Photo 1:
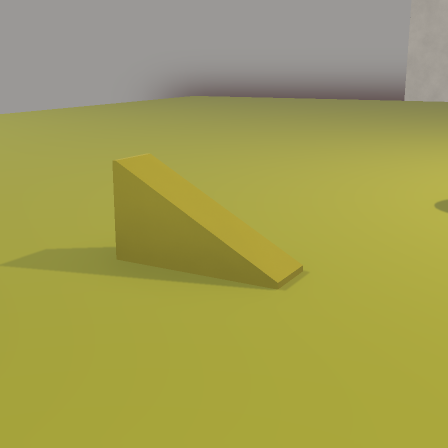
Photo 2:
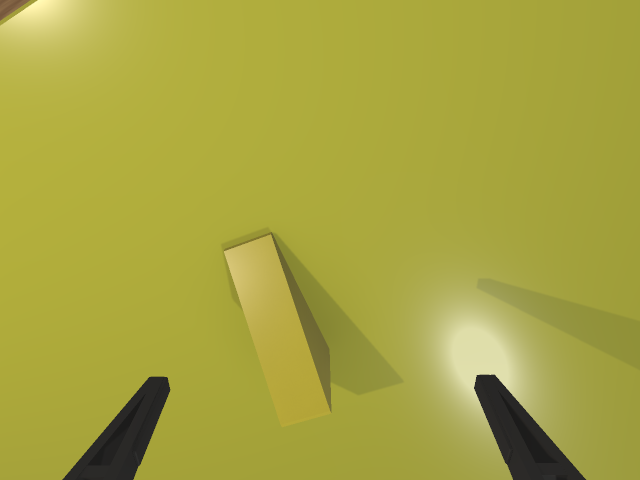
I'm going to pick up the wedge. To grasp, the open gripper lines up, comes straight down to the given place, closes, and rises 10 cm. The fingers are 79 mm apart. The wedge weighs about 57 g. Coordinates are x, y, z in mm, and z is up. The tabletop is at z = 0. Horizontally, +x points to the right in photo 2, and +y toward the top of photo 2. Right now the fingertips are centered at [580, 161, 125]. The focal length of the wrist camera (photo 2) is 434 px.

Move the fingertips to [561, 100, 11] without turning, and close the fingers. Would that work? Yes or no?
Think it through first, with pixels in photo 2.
Open fingertips: [216, 312] and [358, 311]
Their height above the table: 11 mm
Way in: clear.
The fingers overlap it by 19 mm from their tips.
Width at the pads: 30 mm
Once gripped, the pads press on it about 15° from head-on.
Weight: about 57 g
Center of mass: [287, 337], 13 mm horizontally from the middle of where it's gripped
The pads can hold that.
Answer: Yes
